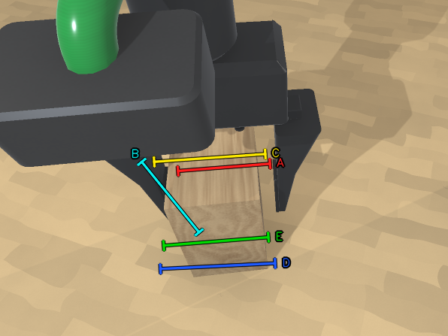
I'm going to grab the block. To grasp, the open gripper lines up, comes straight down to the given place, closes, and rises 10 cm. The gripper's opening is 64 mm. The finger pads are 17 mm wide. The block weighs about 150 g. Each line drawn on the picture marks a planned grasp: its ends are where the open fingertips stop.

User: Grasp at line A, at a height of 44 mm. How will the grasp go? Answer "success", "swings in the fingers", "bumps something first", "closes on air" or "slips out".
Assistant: success
